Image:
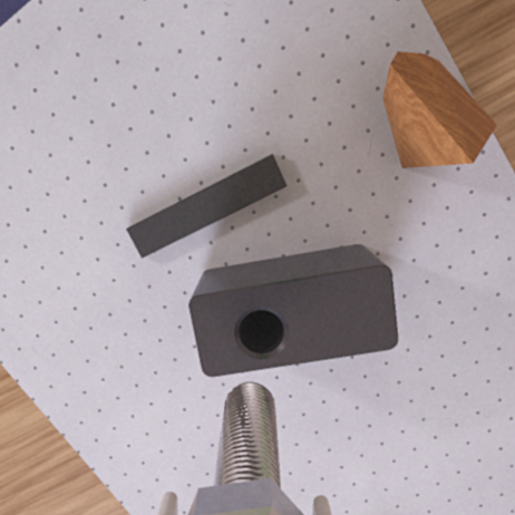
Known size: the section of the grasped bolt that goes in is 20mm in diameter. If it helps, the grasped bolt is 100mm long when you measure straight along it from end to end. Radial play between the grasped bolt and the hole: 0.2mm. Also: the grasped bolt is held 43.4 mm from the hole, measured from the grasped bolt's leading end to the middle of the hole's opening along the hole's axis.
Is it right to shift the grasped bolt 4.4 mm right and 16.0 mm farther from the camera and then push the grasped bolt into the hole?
Not yet. That move goes the wrong way. Shift the grasped bolt 4.4 mm right and 16.0 mm closer to the camera. Then slide it straight in.
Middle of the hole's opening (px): [261, 333]
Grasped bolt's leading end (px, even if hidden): [249, 404]
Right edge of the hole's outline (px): [284, 333]
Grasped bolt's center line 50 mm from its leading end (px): [247, 467]
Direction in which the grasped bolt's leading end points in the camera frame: [0.03, -0.32, 0.95]
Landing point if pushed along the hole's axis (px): [251, 367]
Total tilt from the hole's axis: 0.0 degrees
